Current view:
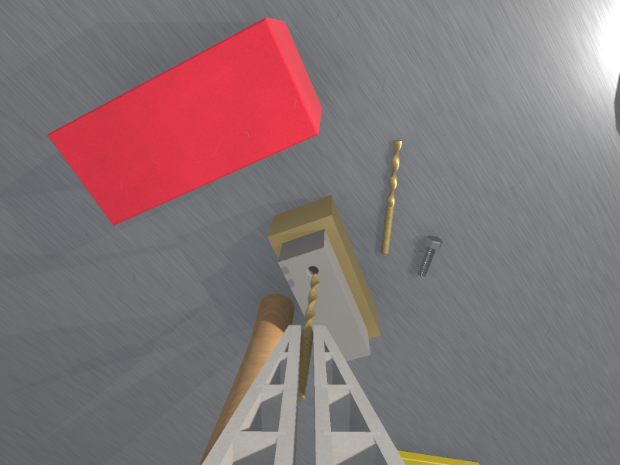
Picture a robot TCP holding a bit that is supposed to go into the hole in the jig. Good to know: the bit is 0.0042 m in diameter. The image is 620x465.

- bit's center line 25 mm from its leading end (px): [310, 314]
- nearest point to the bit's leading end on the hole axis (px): [311, 282]
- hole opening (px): [312, 271]

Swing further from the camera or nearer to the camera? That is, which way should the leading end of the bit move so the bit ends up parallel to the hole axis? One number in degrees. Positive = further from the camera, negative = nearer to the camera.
2
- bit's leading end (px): [316, 277]
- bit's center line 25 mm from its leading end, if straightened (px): [313, 313]

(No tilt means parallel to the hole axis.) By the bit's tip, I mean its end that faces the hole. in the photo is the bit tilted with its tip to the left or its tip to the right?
right

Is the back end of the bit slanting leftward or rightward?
It slants leftward.

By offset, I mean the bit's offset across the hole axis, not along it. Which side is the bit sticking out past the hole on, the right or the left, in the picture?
right

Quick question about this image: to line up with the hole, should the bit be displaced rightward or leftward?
It should be displaced leftward.
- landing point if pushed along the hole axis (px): [317, 266]
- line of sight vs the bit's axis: 35°
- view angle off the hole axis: 32°
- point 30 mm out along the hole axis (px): [309, 311]
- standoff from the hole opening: 9.7 mm

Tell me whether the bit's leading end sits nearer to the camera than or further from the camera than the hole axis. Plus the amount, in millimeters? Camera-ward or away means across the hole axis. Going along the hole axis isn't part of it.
2.9 mm nearer

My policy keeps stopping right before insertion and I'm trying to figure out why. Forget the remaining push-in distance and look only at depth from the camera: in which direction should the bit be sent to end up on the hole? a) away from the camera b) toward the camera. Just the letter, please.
a
